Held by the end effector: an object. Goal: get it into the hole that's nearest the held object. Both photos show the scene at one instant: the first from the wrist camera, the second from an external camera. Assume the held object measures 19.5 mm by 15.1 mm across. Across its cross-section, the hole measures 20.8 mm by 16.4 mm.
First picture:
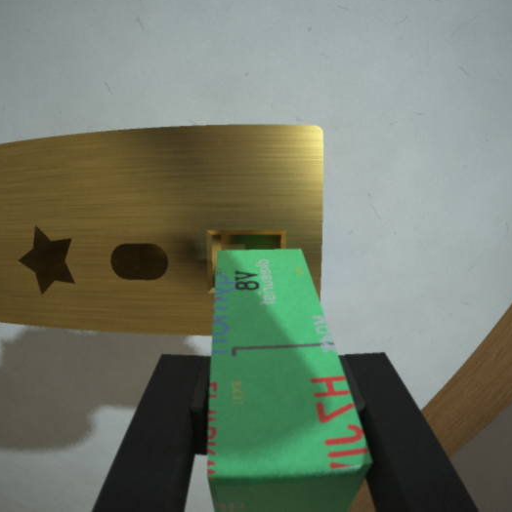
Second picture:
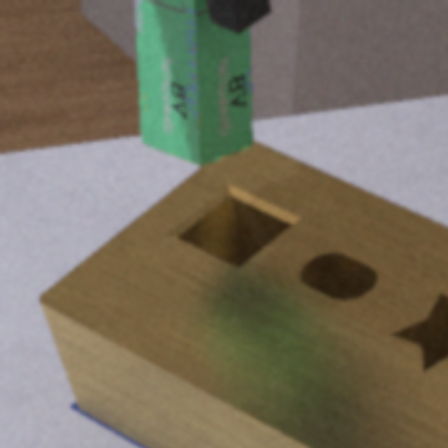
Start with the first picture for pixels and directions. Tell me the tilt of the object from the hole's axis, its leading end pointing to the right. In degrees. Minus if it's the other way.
-4
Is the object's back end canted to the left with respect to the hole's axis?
No
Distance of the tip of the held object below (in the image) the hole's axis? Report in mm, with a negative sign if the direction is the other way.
-1
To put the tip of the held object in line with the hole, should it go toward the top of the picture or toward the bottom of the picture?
Down
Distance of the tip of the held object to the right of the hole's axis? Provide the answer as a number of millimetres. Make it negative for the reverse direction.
4
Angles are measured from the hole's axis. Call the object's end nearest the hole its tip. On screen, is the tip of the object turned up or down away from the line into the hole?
up
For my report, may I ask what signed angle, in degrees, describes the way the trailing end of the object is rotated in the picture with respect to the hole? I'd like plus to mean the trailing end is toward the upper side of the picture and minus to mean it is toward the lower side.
-19°
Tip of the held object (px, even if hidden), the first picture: x=258, y=275
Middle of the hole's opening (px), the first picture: x=246, y=262
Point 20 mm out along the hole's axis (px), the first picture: x=244, y=277
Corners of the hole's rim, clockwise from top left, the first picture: x=211, y=235, x=281, y=234, x=280, y=288, x=212, y=288
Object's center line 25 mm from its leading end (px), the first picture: x=267, y=344
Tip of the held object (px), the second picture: x=197, y=147
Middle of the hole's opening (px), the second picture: x=233, y=226
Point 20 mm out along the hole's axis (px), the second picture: x=212, y=155
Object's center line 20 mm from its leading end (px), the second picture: x=194, y=59
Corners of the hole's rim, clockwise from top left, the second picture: x=176, y=232, x=228, y=190, x=292, y=219, x=238, y=263
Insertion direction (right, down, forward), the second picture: [0.32, 0.65, 0.69]
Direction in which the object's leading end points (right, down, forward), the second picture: [0.10, 0.84, 0.53]
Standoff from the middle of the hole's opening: 21 mm
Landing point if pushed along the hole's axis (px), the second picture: x=220, y=223
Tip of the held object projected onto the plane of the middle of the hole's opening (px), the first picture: x=258, y=259
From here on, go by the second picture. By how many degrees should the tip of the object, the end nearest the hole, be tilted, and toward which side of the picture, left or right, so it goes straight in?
14° to the right
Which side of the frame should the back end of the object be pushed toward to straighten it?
Left
